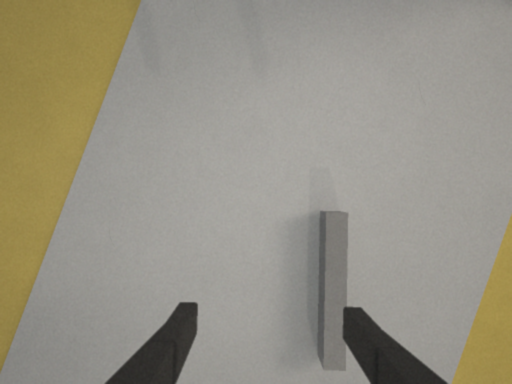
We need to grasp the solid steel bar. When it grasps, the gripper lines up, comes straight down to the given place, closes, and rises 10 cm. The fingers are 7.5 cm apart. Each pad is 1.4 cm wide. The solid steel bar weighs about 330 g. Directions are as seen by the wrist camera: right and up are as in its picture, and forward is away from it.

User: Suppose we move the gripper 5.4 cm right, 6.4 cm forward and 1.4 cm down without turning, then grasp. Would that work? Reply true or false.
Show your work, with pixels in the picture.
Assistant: Open fingertips: [287, 294] and [383, 297]
Their height above the table: 2.3 cm
Way in: clear.
Between the pads: nothing. They close 0.3 cm short of it.
Answer: false

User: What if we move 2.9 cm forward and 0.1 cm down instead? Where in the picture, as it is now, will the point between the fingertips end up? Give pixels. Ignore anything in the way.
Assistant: [267, 298]

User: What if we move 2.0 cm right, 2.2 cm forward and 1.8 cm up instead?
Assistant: [300, 271]

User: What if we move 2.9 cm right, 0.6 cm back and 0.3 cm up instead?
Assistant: [330, 322]

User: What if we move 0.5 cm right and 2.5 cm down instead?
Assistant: [279, 368]

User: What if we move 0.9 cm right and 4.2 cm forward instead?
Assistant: [279, 289]

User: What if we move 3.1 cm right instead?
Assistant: [331, 320]

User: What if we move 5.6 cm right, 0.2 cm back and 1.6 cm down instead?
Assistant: [379, 355]

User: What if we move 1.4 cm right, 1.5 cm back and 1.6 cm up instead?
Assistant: [301, 302]
